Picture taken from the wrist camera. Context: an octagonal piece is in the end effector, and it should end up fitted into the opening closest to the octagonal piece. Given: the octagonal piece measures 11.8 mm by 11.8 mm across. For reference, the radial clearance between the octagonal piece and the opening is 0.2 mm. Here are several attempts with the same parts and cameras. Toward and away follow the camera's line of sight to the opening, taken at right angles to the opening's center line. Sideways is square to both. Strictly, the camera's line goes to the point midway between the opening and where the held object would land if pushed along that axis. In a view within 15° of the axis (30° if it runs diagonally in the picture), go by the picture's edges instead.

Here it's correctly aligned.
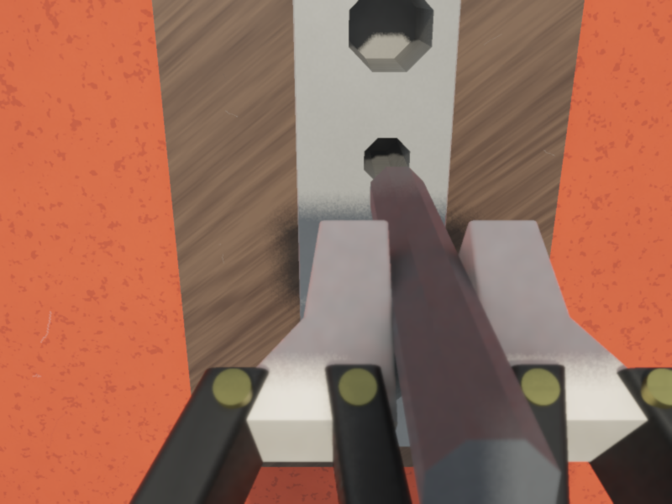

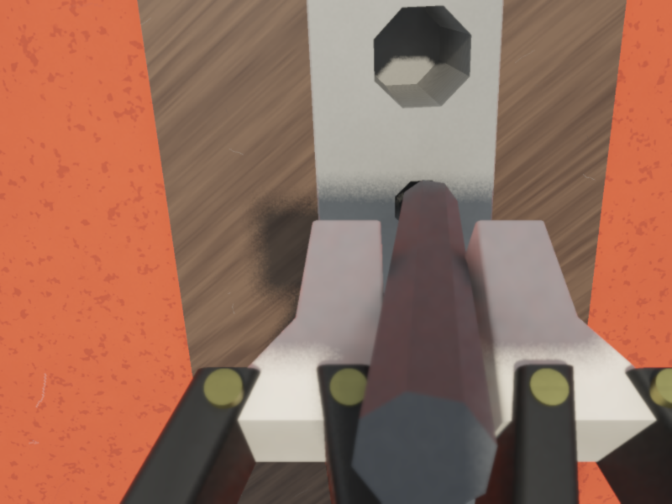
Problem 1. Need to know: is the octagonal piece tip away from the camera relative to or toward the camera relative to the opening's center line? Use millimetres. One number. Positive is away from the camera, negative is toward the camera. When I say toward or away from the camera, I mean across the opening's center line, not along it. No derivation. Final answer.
-1
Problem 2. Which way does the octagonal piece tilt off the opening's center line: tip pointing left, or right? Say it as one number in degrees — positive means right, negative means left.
+7
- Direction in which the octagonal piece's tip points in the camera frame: [0.14, -0.30, 0.94]

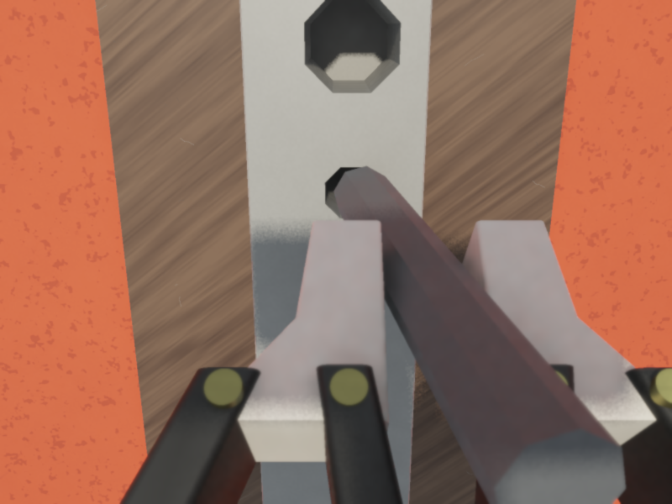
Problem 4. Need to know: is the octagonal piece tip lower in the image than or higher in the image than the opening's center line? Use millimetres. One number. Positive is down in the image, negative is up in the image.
-2
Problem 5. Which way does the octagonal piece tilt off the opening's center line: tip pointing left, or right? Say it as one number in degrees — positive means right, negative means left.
-9
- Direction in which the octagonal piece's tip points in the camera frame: [-0.15, -0.37, 0.92]

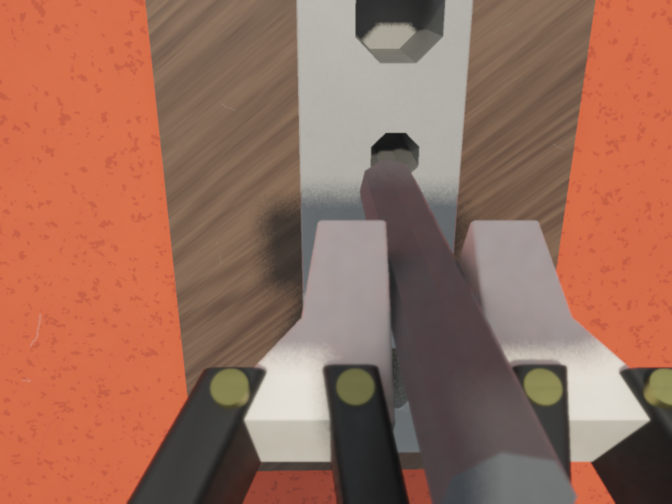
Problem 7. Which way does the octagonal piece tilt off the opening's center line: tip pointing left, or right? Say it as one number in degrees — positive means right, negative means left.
-1
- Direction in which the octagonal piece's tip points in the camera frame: [-0.04, -0.40, 0.91]

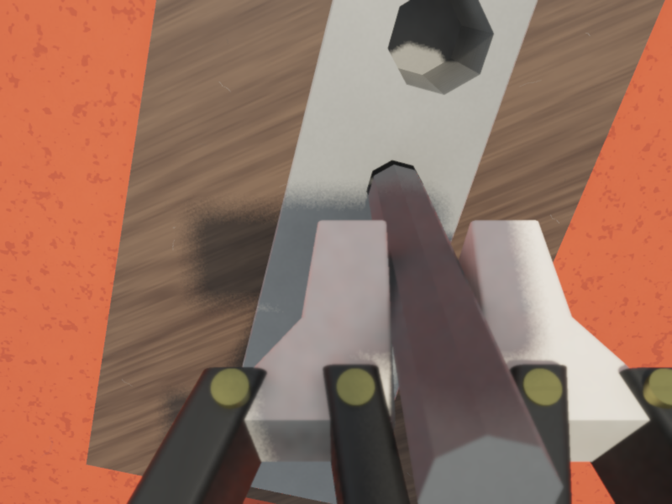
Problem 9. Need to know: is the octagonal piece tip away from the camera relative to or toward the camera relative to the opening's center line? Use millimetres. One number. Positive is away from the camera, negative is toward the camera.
0
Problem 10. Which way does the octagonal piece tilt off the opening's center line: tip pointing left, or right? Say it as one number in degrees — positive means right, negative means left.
0
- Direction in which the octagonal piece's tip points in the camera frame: [0.00, -0.37, 0.93]

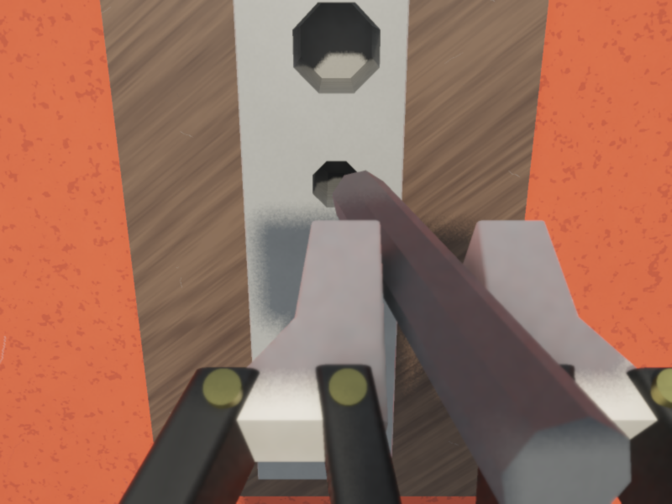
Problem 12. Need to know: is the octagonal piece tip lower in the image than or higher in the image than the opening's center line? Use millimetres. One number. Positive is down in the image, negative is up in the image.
-3
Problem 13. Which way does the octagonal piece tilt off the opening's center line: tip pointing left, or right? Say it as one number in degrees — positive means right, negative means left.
-9
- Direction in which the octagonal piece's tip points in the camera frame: [-0.16, -0.34, 0.92]
